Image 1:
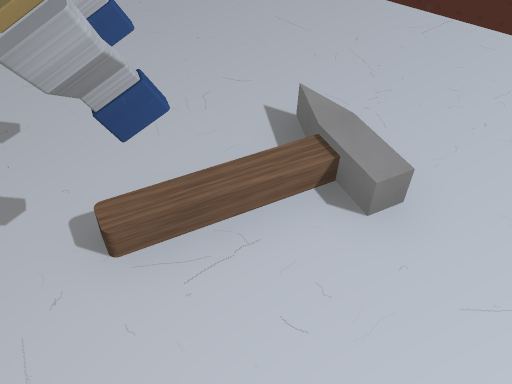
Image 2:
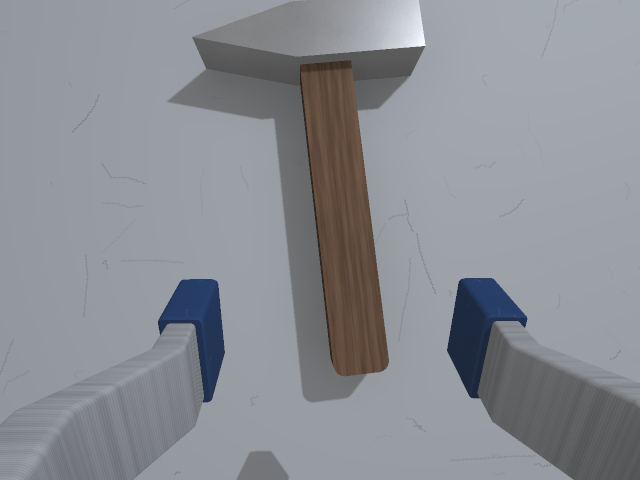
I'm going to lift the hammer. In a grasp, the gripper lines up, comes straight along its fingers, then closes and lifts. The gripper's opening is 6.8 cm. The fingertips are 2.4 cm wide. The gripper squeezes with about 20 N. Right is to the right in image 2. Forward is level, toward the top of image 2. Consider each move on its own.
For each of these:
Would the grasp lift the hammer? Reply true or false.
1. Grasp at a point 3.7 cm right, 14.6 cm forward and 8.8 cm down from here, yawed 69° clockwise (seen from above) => true
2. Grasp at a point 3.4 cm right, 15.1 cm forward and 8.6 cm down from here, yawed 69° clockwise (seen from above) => true
